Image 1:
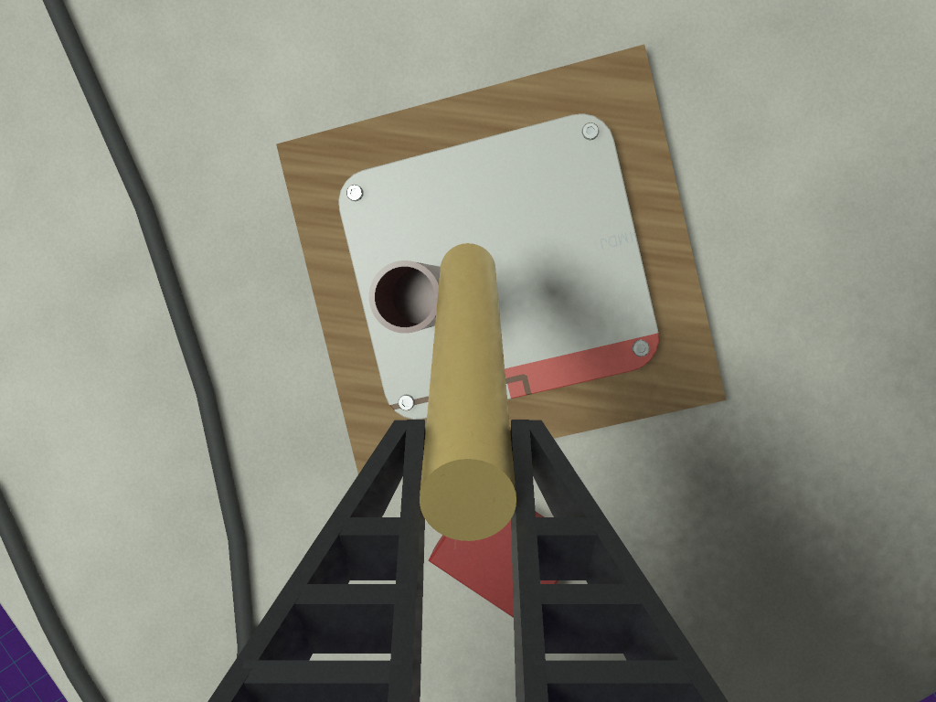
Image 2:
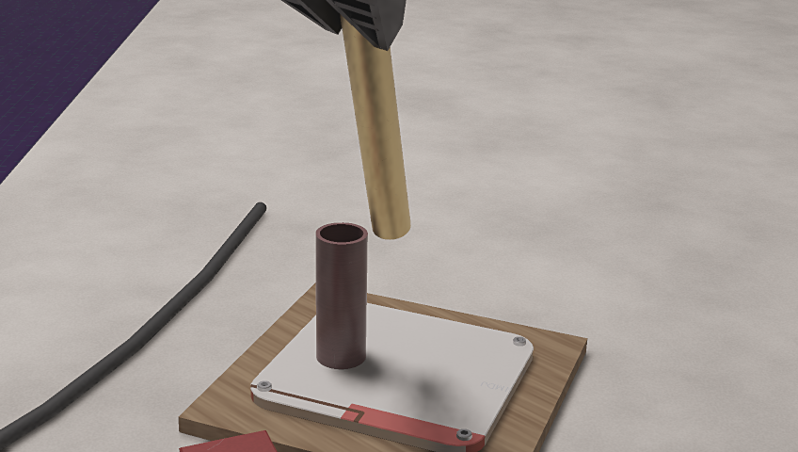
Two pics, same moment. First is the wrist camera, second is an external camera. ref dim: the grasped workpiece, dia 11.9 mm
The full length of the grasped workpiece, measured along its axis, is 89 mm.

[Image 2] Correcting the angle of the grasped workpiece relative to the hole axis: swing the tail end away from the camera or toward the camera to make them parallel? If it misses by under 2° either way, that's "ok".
away

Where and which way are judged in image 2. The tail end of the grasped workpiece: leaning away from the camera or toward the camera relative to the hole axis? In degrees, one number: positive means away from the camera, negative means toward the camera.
-19

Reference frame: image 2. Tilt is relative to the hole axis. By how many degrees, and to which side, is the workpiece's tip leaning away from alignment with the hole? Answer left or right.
7 degrees, right

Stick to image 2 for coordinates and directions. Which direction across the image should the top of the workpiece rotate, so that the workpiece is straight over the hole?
Right

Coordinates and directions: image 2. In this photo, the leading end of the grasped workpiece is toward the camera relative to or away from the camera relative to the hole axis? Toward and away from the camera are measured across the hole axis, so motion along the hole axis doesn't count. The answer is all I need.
toward

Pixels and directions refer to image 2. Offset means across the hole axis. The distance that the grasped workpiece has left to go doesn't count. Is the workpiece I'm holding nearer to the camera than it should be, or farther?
It's nearer than it should be.

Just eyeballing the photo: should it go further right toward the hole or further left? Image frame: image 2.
It should go further left.

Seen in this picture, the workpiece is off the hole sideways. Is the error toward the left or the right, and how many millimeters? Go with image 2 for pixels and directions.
Toward the right, 15.2 mm
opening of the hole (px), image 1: [404, 297]
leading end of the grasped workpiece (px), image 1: [468, 270]
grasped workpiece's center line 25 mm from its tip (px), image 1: [468, 312]
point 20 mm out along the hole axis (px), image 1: [387, 297]
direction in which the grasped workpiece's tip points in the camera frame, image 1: [0.00, -0.40, 0.92]
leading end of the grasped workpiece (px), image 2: [391, 226]
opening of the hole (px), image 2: [341, 233]
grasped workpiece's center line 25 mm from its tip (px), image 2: [383, 163]
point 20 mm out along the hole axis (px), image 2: [341, 172]
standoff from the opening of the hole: 4.4 mm
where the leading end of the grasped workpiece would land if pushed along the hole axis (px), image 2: [391, 239]
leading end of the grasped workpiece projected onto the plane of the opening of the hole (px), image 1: [470, 270]
